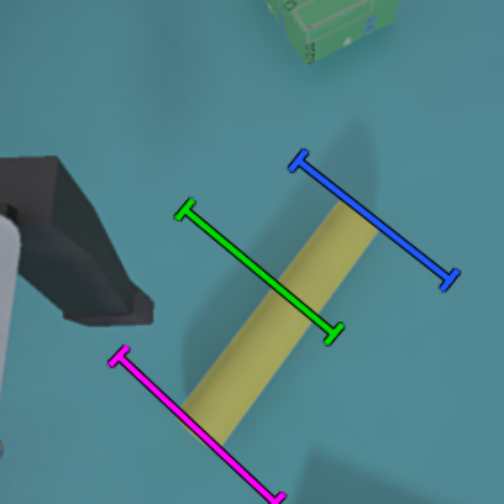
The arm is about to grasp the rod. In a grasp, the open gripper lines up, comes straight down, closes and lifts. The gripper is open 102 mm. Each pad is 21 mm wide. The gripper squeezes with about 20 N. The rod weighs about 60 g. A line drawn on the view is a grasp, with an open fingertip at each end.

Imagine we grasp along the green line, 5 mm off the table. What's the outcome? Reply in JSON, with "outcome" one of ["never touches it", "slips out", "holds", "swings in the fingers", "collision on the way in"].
{"outcome": "holds"}
